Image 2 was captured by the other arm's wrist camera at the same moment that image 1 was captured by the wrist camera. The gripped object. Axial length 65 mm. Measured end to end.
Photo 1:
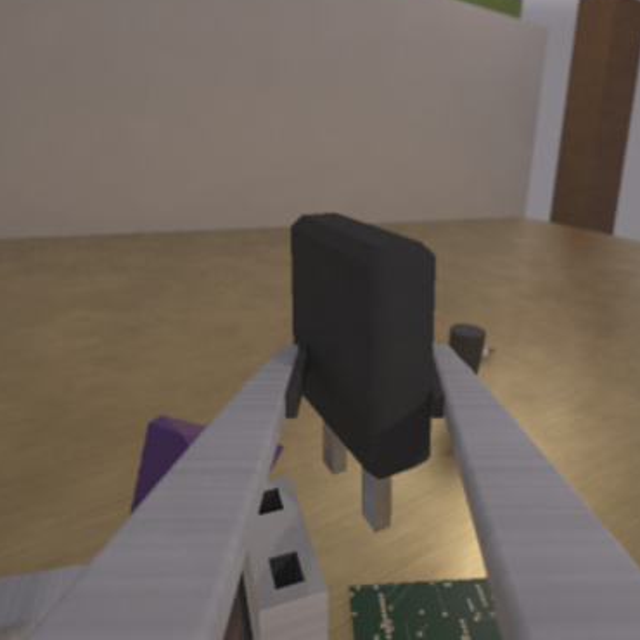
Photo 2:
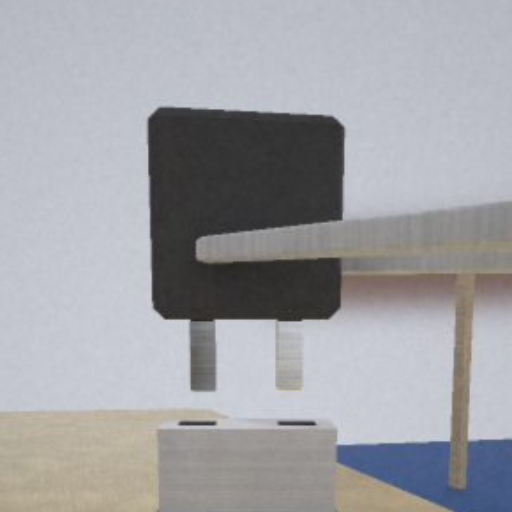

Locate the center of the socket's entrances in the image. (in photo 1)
[276, 532]

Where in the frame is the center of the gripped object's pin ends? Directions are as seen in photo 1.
[353, 492]

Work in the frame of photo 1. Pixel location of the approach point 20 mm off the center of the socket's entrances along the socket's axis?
[274, 453]

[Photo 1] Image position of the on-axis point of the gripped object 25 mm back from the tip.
[353, 396]

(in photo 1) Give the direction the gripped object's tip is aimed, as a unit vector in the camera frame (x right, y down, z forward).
[-0.01, 0.98, 0.18]

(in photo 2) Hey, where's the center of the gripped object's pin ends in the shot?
[246, 390]

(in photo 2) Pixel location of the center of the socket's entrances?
[247, 423]

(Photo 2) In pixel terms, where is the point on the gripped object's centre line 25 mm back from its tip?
[246, 289]

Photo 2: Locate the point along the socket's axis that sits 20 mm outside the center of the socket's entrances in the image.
[247, 332]

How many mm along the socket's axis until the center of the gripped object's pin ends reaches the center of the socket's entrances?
5.2 mm

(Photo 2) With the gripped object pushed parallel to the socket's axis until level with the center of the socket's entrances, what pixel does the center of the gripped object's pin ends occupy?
[246, 410]

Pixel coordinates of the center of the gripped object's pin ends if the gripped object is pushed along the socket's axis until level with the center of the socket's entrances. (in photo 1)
[353, 511]

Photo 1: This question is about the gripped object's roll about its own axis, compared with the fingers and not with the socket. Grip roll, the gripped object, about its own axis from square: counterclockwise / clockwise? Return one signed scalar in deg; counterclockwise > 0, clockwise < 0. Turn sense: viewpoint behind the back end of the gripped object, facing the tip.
28

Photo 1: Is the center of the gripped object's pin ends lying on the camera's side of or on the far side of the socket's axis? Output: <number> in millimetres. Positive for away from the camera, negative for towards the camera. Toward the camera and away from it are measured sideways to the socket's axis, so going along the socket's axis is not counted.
4.7

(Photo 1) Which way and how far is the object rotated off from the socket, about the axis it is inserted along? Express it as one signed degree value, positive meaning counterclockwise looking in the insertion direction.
+8°
